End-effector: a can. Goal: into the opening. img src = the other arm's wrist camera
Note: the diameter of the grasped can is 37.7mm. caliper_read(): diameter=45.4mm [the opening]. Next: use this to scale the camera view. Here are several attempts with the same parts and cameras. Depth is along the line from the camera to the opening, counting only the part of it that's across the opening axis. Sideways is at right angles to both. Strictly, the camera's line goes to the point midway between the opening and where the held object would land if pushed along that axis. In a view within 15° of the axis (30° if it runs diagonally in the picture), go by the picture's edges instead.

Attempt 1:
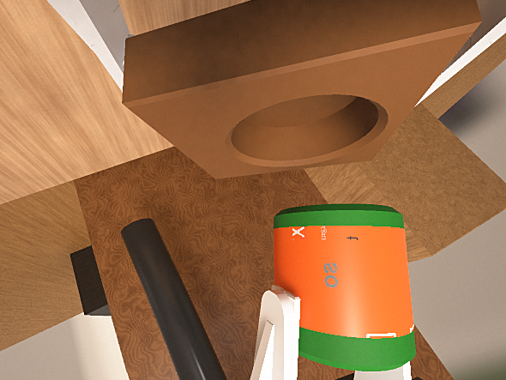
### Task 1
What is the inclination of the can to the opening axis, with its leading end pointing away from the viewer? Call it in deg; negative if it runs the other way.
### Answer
-1
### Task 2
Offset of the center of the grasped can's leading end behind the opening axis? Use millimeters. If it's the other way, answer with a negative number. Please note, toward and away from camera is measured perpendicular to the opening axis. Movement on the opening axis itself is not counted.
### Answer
6.8
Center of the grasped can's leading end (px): (332, 211)
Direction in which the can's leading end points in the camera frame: [0.02, -0.99, 0.17]

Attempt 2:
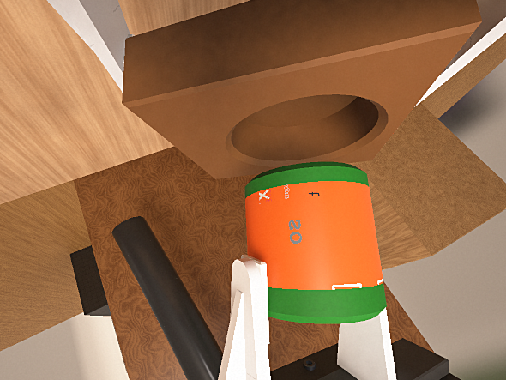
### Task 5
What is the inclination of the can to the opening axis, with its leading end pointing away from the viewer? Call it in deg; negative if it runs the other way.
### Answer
0
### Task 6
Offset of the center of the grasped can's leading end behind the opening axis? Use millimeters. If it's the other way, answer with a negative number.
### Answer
2.5
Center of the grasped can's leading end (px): (301, 179)
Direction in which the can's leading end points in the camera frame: [-0.04, -0.98, 0.20]

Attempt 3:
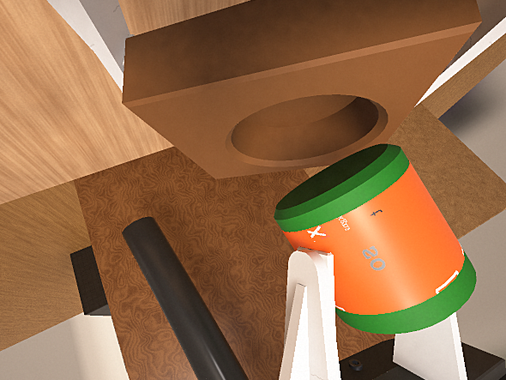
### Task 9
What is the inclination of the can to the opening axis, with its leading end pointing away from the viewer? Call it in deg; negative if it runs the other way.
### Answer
-25
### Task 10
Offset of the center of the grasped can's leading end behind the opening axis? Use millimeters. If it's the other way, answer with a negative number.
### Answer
-5.3
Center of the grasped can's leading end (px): (325, 177)
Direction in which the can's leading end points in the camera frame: [-0.55, -0.83, -0.05]
